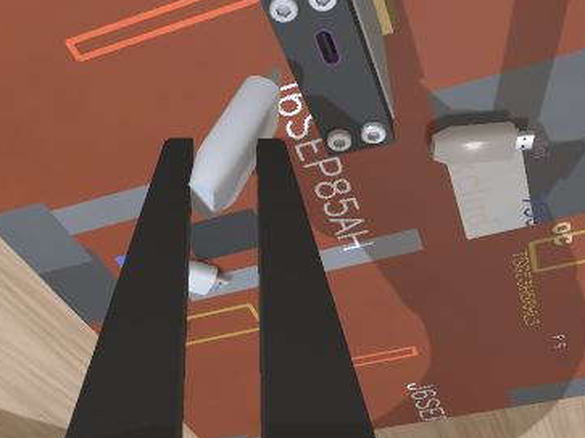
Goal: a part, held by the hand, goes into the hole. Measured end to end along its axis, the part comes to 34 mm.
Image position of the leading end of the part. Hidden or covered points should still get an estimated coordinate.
[276, 81]
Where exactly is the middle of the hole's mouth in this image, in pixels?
[327, 47]
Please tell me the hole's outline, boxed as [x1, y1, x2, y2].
[316, 31, 338, 63]
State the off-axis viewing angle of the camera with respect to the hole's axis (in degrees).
36.1
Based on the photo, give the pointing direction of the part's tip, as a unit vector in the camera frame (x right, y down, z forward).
[0.42, -0.63, 0.66]
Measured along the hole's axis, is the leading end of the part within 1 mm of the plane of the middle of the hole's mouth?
No
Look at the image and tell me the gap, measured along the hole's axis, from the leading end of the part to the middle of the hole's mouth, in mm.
6.7
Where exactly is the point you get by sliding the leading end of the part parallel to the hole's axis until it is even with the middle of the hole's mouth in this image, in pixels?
[277, 62]
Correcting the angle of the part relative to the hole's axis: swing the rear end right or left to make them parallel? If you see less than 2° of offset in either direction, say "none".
Right
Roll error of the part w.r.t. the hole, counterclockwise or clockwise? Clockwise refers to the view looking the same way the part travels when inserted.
Clockwise
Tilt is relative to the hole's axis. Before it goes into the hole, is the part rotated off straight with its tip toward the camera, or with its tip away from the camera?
It's rotated with its tip toward the camera.
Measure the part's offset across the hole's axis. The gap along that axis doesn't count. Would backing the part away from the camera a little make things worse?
Yes
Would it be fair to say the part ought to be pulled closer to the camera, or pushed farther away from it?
pulled
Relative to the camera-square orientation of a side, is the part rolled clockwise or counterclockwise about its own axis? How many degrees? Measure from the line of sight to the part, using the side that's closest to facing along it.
20.2° counterclockwise
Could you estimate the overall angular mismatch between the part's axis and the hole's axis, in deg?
20.1
